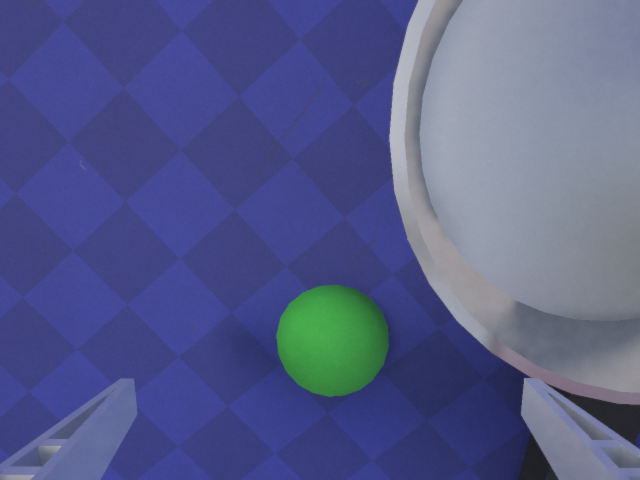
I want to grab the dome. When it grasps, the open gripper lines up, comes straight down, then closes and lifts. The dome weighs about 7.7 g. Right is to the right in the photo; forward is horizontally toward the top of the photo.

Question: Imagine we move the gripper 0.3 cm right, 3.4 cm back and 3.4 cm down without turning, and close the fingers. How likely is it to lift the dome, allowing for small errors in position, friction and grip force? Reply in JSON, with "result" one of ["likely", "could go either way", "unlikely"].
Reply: {"result": "unlikely"}
